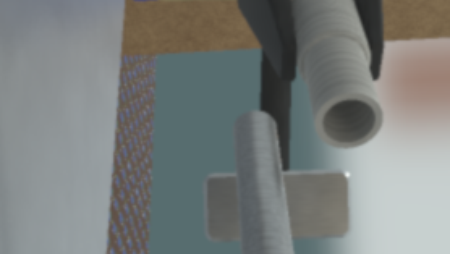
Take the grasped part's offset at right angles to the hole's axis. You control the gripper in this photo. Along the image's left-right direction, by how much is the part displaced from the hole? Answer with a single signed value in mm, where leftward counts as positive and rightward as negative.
+21 mm
